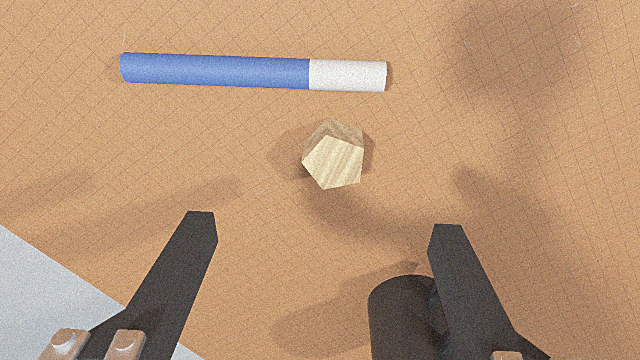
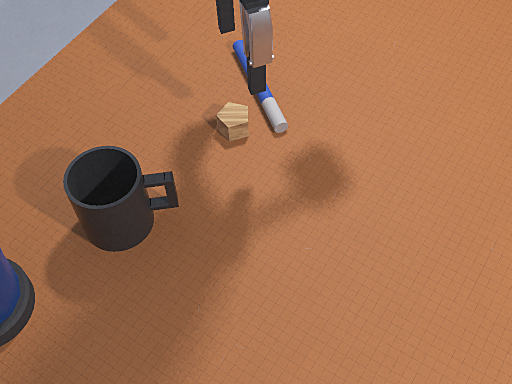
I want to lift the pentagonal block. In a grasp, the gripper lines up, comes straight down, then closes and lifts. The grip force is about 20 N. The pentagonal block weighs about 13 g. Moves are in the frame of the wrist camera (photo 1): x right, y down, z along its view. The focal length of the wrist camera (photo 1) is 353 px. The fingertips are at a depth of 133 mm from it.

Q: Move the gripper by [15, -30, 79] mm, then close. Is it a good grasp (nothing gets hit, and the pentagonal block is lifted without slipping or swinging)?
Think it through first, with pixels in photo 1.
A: Open fingertips: [278, 159] and [413, 166]
Their height above the table: 15 mm
Way in: clear.
The fingers overlap it by 9 mm from their tips.
Width at the pads: 34 mm
Once gripped, the pads press on it head-on.
Weight: about 13 g
Center of mass: [334, 154], 4 mm horizontally from the middle of where it's gripped
The pads can hold that.
Answer: Yes.

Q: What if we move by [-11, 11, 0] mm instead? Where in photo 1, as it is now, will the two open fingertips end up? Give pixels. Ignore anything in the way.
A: [188, 256] and [401, 267]

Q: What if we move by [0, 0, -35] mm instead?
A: [178, 244] and [470, 260]

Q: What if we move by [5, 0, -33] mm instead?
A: [198, 243] and [483, 258]

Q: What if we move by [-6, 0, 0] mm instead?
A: [201, 227] and [415, 238]

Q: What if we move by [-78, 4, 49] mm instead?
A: [93, 223] and [249, 231]

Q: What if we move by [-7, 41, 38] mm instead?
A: [224, 300] and [390, 309]
